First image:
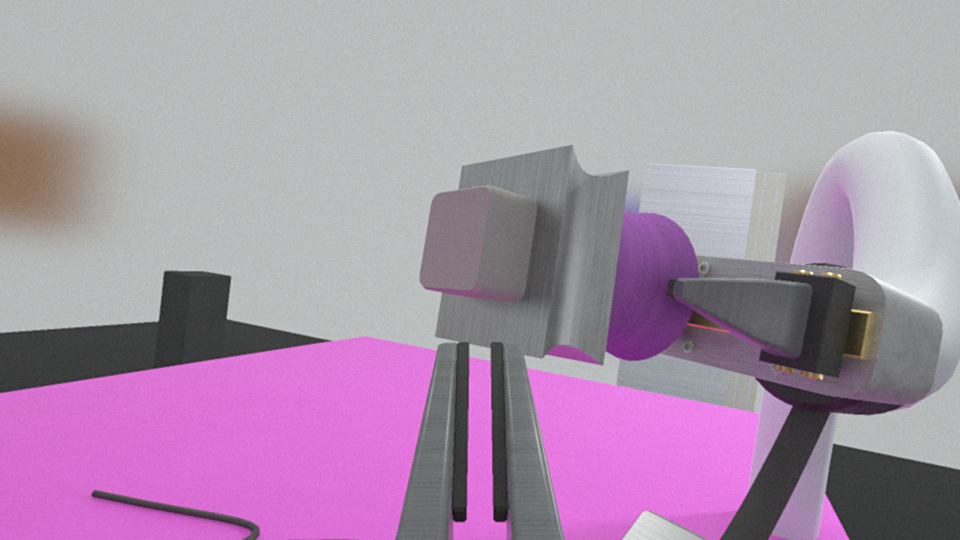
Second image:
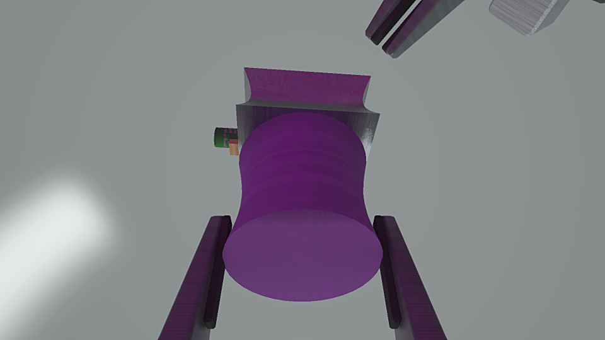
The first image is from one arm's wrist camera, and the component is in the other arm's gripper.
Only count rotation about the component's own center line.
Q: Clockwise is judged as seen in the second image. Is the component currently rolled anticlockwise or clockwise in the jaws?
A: Clockwise
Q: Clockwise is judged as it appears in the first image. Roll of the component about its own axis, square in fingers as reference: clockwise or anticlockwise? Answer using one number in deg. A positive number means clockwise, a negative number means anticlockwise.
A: -4
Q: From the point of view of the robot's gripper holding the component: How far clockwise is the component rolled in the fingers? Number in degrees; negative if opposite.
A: +4
